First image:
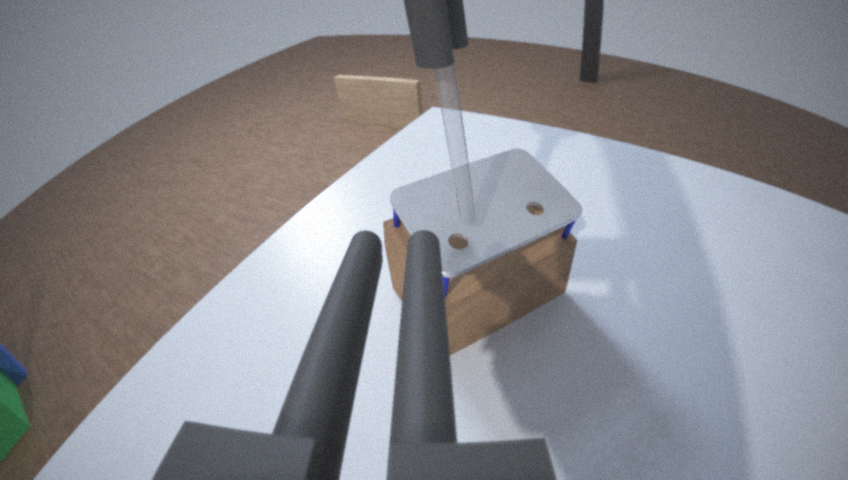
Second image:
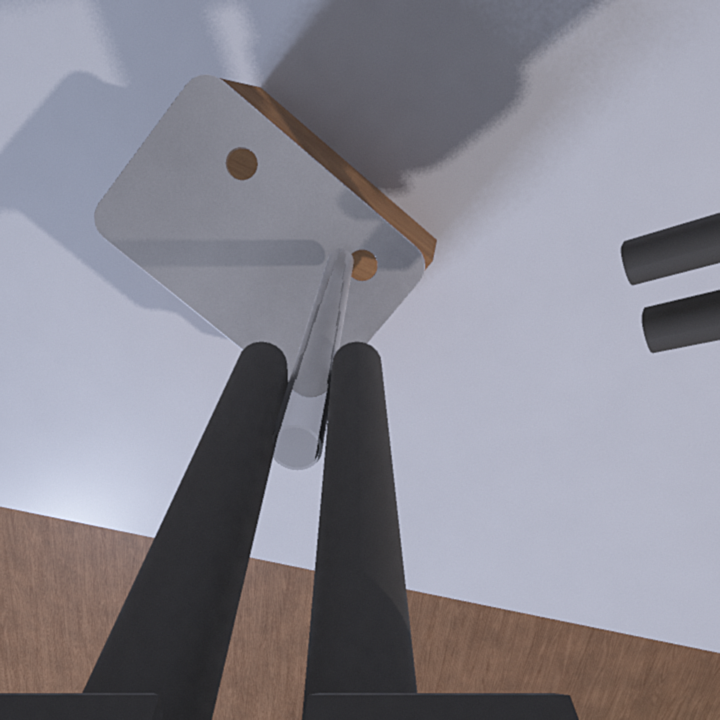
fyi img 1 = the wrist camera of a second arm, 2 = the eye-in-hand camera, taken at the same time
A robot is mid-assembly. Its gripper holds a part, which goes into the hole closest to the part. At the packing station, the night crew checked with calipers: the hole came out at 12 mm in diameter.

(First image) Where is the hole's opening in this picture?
(458, 241)

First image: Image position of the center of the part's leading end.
(467, 218)

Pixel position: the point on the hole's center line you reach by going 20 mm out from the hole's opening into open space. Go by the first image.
(462, 218)

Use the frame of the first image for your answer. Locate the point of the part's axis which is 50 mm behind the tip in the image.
(456, 143)

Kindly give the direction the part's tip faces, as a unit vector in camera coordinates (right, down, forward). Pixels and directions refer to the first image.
[0.18, 0.70, 0.70]

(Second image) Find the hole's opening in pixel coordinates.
(362, 265)

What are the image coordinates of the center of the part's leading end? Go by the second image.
(340, 261)

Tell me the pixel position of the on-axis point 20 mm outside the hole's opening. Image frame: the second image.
(362, 266)

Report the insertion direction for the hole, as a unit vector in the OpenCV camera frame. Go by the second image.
[0.01, -0.17, 0.98]

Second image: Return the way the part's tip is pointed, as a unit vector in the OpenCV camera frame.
[0.04, -0.41, 0.91]

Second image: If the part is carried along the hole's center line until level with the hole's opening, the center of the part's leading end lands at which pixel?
(341, 260)

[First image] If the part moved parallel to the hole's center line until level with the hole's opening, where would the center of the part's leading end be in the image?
(465, 232)

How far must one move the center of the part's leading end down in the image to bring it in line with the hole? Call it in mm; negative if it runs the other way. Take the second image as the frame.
+2

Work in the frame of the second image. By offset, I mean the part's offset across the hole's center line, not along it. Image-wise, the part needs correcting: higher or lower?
Lower

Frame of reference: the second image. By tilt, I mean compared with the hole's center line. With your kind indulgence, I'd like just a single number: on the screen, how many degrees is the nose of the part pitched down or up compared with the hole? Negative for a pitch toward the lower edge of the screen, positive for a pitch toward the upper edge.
+14°

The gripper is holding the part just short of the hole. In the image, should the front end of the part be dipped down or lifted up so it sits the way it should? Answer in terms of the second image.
down

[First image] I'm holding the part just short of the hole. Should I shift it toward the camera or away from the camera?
I should shift it toward the camera.

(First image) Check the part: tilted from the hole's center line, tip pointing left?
no

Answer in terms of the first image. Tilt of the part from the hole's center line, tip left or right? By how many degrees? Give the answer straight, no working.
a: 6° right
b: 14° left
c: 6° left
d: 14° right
d
